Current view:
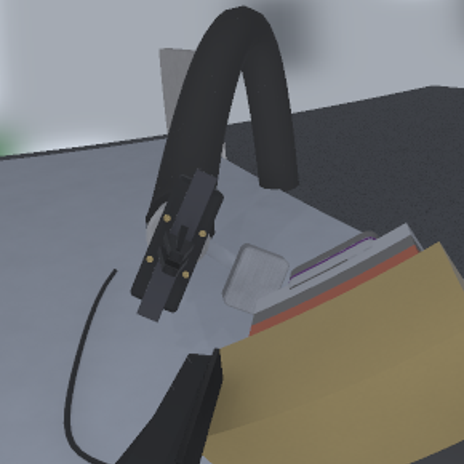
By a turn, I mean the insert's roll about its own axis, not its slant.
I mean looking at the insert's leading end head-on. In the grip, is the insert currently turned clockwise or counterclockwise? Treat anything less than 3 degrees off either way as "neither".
Clockwise
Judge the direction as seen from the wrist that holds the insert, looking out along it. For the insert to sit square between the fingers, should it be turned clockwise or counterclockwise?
Clockwise
